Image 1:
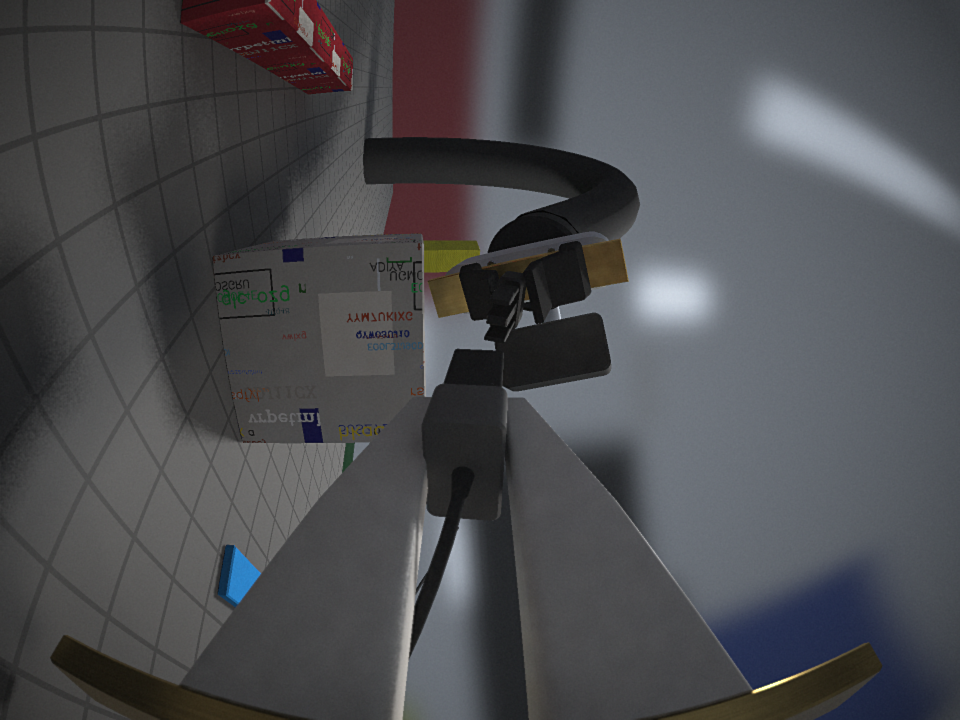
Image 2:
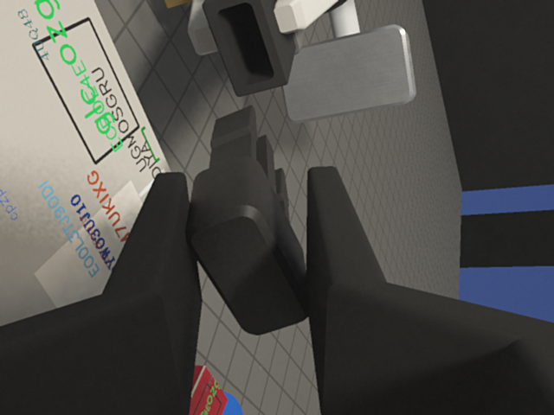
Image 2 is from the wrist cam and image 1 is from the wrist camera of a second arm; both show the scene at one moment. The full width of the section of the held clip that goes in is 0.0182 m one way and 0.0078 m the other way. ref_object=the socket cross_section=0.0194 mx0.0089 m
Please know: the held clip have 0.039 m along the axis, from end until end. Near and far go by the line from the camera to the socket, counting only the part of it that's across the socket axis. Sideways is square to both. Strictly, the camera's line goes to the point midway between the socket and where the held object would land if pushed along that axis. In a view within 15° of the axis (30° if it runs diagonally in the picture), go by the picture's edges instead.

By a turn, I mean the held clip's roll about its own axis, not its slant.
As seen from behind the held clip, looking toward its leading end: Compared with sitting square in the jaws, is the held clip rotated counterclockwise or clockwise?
counterclockwise

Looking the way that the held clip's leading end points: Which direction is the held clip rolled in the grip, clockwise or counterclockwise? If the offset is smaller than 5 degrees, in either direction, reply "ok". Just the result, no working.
counterclockwise

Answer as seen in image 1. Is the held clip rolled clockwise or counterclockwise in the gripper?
clockwise

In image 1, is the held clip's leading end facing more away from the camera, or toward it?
toward
